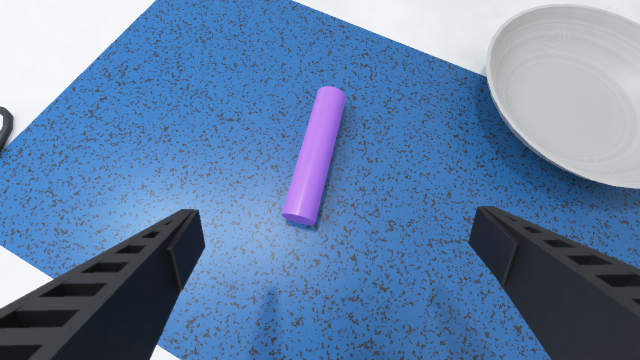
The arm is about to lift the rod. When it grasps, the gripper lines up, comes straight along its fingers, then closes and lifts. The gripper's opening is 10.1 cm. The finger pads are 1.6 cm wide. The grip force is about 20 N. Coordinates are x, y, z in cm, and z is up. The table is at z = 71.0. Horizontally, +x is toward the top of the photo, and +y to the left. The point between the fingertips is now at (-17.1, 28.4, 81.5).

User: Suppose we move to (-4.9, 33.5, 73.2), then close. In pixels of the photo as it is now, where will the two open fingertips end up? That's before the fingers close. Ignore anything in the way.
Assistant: (194, 92) and (325, 92)

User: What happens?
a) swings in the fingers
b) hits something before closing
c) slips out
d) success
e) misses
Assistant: b

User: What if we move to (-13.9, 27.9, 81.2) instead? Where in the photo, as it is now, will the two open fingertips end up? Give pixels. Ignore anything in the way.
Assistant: (227, 153) and (465, 152)

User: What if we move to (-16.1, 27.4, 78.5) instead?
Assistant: (248, 220) and (457, 218)
